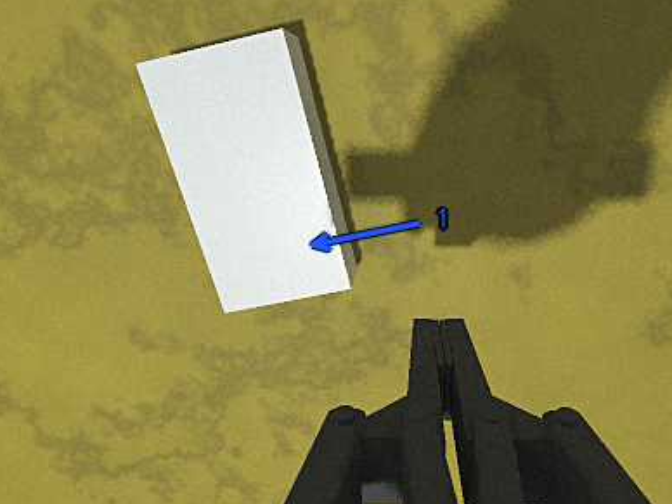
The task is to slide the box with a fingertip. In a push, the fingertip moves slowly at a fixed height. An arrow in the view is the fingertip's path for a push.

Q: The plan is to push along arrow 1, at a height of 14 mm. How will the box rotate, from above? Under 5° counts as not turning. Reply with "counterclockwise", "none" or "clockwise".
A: clockwise
